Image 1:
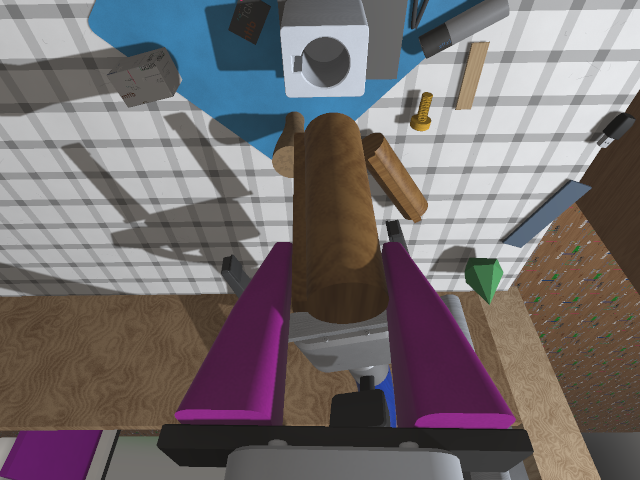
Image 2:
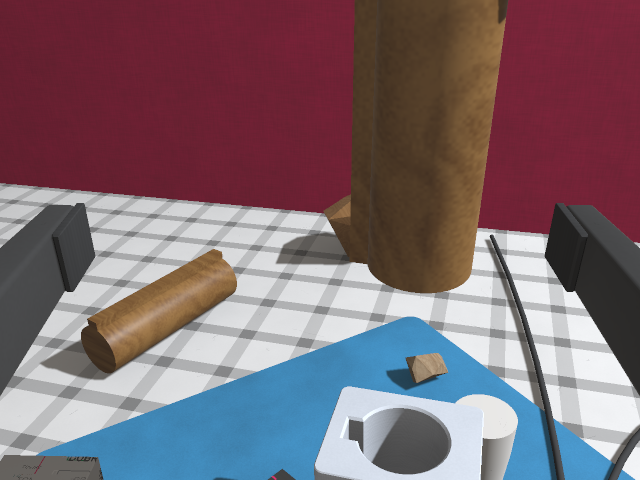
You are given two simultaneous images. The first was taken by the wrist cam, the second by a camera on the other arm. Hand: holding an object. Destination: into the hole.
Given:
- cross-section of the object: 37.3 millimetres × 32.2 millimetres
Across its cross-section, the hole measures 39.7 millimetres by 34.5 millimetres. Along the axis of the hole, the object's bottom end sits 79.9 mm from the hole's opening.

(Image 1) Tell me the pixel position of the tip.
(332, 137)
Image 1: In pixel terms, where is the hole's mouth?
(324, 64)
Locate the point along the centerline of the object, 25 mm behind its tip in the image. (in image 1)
(334, 166)
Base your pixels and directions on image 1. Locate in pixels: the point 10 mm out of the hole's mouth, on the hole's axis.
(324, 70)
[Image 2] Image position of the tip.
(418, 264)
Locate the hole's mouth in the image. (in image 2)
(402, 437)
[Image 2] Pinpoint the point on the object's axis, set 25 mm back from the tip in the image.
(425, 191)
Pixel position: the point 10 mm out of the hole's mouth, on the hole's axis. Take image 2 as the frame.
(403, 417)
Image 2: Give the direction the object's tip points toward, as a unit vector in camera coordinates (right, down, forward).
[0.01, 0.87, 0.49]
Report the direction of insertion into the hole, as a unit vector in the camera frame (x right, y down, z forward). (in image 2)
[0.02, 0.90, 0.44]
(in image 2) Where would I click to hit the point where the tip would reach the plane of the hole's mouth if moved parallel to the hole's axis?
(408, 453)
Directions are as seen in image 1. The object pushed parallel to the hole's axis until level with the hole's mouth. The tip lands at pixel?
(329, 75)
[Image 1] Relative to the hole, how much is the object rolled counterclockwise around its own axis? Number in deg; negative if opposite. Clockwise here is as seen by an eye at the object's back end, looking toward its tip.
0
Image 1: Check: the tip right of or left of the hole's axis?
right
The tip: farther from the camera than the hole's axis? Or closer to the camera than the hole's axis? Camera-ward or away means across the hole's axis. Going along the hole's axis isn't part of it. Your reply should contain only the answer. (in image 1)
farther
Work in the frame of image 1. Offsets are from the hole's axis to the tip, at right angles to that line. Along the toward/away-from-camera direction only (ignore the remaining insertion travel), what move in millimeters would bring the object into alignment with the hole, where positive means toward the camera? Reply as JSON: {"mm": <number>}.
{"mm": 7.9}
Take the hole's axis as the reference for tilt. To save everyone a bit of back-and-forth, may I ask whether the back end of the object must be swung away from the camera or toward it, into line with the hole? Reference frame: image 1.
Toward
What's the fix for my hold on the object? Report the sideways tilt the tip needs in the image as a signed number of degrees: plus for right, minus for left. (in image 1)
2°
